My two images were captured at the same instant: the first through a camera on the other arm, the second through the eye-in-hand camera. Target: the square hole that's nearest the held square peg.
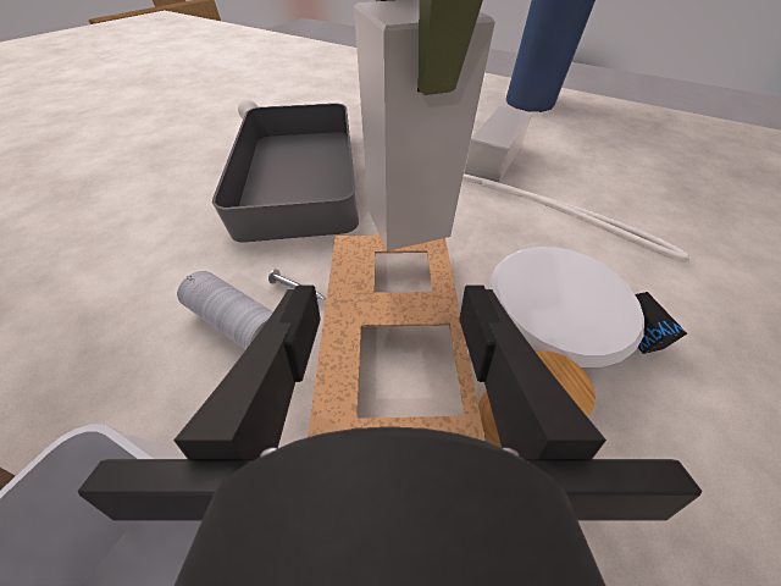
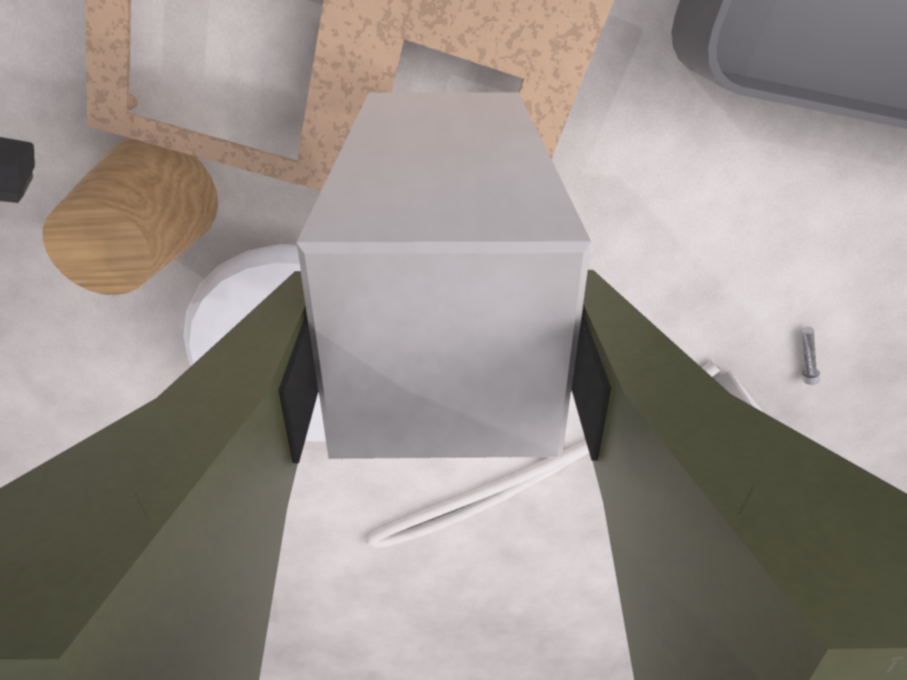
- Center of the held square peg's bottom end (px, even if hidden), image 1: (407, 224)
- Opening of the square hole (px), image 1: (402, 270)
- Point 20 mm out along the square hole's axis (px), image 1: (403, 251)
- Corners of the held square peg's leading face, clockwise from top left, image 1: (370, 212), (424, 201), (447, 237), (388, 251)
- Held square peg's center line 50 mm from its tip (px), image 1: (411, 146)
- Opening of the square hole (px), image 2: (447, 121)
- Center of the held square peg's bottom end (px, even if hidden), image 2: (444, 165)
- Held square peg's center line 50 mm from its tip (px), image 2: (444, 233)
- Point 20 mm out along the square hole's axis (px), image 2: (447, 137)
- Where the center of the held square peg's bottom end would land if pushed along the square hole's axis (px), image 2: (443, 126)
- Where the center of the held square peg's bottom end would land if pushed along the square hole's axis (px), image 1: (404, 271)
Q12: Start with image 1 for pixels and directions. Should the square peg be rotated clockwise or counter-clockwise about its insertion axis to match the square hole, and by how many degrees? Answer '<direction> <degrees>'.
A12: clockwise 16.8
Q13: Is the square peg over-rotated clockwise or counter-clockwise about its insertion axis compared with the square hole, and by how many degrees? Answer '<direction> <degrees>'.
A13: counter-clockwise 16.8
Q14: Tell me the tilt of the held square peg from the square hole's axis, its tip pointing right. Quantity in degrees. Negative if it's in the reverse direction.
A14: 0.2
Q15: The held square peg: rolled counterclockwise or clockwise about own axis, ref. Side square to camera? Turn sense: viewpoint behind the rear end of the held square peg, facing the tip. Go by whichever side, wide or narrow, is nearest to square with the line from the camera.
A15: Counterclockwise
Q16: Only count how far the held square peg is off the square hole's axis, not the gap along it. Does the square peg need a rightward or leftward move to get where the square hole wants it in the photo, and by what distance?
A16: Leftward, 2 mm
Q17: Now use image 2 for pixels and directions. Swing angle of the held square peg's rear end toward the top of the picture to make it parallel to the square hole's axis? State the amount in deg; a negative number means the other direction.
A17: -0.2
